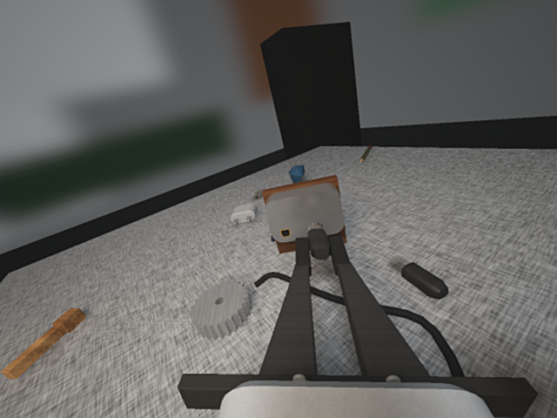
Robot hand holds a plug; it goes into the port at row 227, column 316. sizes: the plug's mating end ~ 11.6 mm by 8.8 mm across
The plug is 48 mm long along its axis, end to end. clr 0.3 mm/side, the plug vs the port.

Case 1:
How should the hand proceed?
Swing the plug's back end 2.8° left and 6.3° to the far side, pivoting on its tip. Roll it 8.6° counterclockwise, as seen from its back end. Move the plug 2.0 mm right and 12.7 mm to the far side. Then slide it straight in.
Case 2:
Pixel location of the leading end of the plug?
(314, 228)
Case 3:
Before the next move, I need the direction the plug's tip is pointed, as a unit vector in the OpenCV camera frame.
[0.03, -0.31, 0.95]
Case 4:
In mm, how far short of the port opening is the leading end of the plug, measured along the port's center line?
21.9 mm
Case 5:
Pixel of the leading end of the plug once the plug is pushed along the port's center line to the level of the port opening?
(313, 217)
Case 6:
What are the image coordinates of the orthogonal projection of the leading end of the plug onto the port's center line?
(318, 239)
